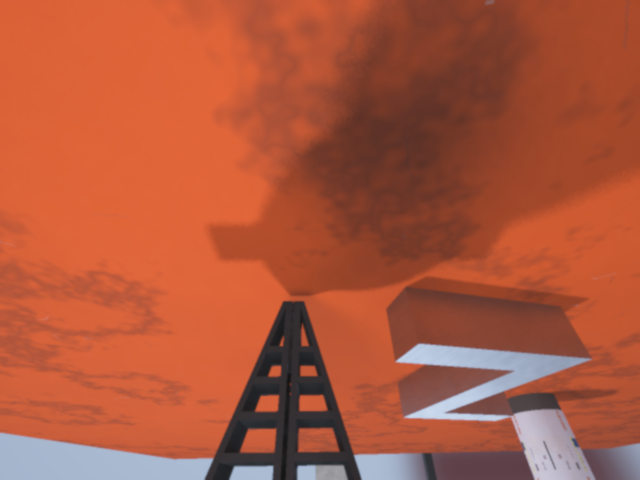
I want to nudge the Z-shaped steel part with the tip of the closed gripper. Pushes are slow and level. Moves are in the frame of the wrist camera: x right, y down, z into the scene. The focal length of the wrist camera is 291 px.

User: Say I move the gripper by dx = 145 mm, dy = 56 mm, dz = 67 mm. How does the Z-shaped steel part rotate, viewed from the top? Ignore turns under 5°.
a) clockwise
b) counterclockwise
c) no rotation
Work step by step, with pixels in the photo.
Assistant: The push goes from (294, 308) to (512, 366).
In the photo, it goes mostly right.
The center of mass is at (464, 374). Projected to the push's height, it's at (462, 367).
The push's line passes above the center of mass.
Pushing right, above the center of mass, turns it clockwise.
Answer: a
